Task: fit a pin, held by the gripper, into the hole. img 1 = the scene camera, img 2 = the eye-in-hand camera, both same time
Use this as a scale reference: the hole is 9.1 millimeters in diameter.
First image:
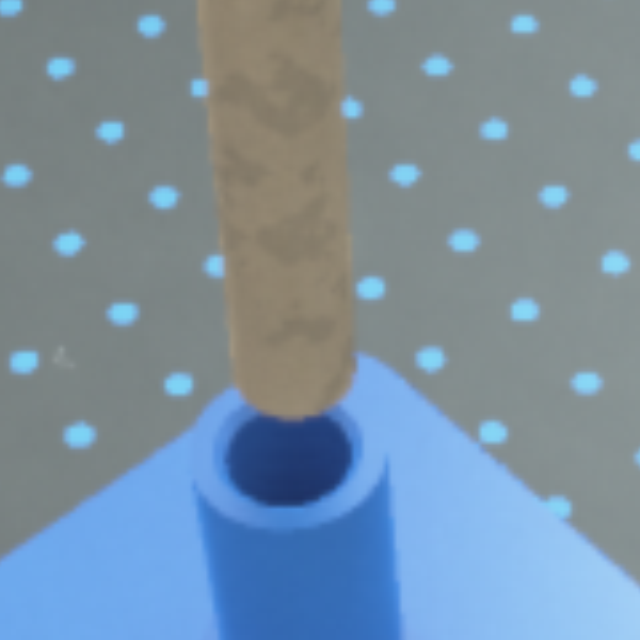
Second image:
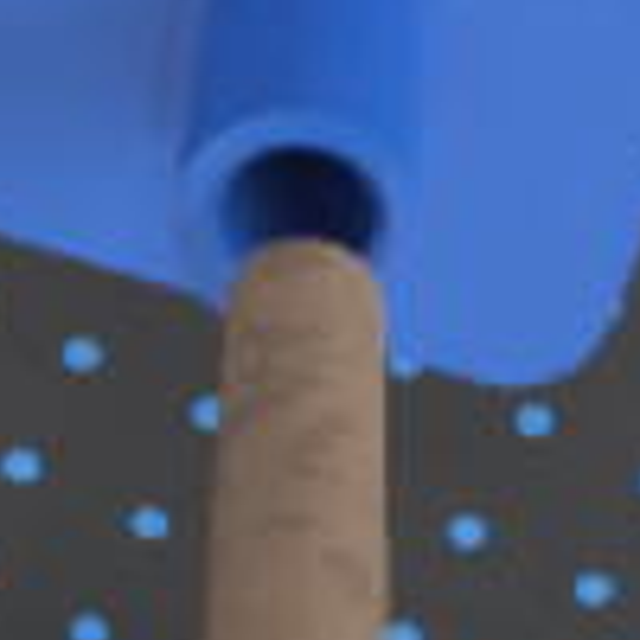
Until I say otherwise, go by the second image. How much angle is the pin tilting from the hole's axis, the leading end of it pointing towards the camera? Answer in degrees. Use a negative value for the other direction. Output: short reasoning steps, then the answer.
If it were straight, the pin would be seen about 27° from end-on
It's seen about 28° from end-on
Its tail end leans 28 - 27 = 1° farther from the camera, so its leading end points closer to the camera
Answer: 1
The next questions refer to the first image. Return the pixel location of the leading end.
(294, 369)
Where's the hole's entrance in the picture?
(287, 449)
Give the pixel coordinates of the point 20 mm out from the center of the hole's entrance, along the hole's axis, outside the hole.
(264, 266)
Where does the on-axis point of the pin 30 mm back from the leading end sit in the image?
(272, 57)
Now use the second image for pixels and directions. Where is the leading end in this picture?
(304, 309)
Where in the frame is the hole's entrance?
(296, 225)
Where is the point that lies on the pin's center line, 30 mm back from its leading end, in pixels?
(295, 611)
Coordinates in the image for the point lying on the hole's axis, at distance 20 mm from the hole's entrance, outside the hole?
(279, 395)
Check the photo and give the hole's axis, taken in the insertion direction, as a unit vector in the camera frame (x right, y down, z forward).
[0.05, -0.39, 0.92]
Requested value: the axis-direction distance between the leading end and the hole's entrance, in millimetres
8.7 mm
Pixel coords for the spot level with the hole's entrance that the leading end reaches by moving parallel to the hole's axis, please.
(310, 238)
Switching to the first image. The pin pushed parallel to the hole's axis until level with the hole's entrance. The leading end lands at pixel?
(303, 445)
